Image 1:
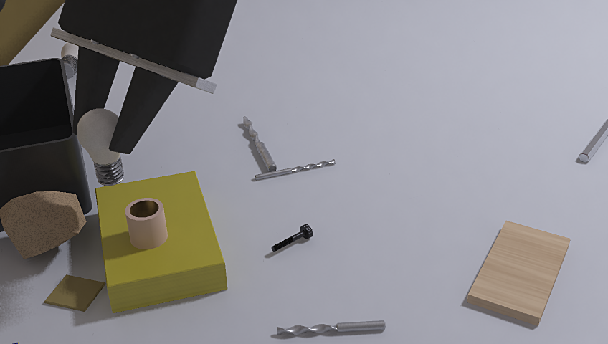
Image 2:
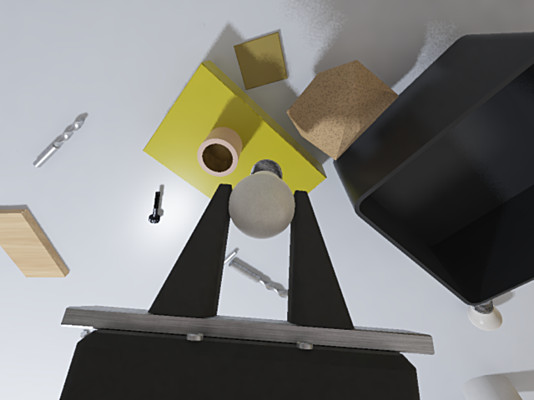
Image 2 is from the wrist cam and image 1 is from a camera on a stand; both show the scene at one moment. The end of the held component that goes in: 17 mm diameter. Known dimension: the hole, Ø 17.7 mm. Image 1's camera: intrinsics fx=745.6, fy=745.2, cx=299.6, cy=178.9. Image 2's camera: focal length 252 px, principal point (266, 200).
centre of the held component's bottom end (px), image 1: (111, 178)
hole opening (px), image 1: (144, 208)
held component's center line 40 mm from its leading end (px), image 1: (99, 124)
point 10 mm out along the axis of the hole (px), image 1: (142, 195)
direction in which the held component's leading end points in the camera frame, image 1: [0.02, 0.79, 0.61]
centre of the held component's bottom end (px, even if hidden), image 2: (266, 173)
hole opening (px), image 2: (217, 158)
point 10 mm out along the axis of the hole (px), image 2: (213, 165)
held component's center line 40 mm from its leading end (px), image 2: (260, 212)
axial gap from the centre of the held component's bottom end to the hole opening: 11 mm
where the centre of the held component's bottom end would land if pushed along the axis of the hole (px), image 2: (267, 165)
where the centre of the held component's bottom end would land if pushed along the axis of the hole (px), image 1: (113, 192)

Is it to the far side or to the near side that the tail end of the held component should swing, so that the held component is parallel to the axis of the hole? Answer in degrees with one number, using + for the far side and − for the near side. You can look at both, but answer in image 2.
2

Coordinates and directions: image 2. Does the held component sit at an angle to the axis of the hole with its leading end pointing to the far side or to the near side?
far side

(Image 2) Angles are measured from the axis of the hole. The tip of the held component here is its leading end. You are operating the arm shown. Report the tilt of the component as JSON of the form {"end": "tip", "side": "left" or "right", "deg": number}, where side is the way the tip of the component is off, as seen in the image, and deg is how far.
{"end": "tip", "side": "right", "deg": 2}
